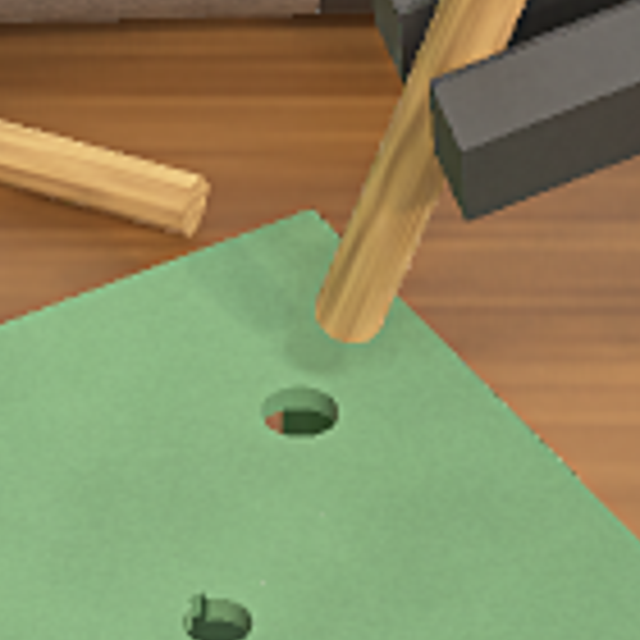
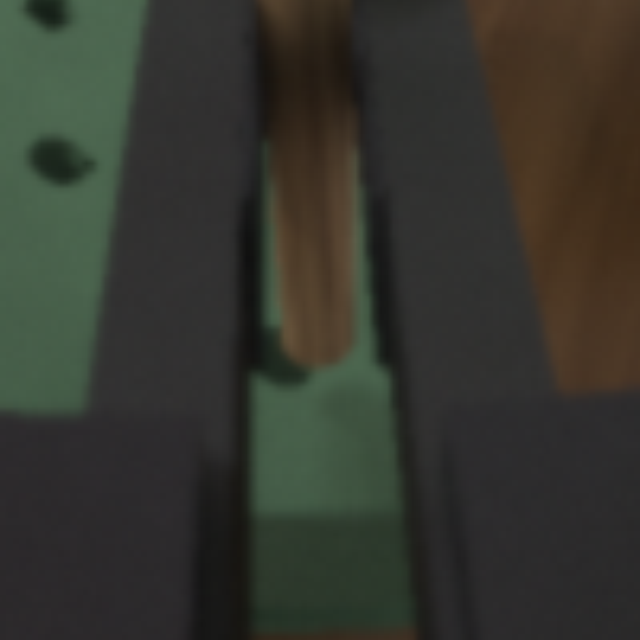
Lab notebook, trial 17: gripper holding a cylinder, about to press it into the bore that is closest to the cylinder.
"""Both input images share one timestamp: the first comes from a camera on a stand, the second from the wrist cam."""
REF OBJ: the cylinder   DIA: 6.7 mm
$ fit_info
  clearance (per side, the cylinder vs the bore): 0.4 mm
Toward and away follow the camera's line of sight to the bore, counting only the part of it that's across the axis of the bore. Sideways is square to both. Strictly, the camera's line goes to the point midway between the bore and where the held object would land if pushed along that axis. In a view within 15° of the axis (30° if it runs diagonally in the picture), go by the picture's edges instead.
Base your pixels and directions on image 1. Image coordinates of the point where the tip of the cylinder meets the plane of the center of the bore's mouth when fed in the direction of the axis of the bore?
(344, 401)
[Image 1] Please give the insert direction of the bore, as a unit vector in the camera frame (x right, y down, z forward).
[0.03, 0.69, 0.73]
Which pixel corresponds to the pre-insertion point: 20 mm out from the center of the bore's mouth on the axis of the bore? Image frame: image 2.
(353, 246)
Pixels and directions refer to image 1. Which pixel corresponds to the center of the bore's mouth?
(299, 412)
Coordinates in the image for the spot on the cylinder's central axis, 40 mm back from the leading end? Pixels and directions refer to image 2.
(307, 59)
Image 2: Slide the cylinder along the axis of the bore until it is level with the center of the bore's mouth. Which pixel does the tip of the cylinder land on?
(279, 393)
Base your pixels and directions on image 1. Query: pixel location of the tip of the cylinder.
(349, 312)
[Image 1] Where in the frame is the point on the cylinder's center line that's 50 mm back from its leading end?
(477, 12)
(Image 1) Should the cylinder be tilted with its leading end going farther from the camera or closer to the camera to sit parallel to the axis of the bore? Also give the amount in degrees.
Closer, 19 degrees
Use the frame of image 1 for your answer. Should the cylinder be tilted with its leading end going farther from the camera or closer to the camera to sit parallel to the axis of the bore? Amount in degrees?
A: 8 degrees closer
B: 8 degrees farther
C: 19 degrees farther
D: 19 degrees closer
D
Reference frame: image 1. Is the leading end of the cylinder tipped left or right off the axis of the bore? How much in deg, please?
Left, 11 degrees
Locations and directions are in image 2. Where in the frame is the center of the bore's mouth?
(280, 355)
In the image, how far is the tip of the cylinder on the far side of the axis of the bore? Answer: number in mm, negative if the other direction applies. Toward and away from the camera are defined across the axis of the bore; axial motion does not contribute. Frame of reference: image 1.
2
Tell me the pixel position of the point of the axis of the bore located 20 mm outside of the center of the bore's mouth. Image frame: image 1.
(306, 248)
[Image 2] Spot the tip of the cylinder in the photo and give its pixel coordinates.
(318, 337)
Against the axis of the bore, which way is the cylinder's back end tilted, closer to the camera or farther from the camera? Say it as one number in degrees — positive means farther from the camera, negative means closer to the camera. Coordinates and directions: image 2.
-13
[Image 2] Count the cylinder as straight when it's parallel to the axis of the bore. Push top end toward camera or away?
away
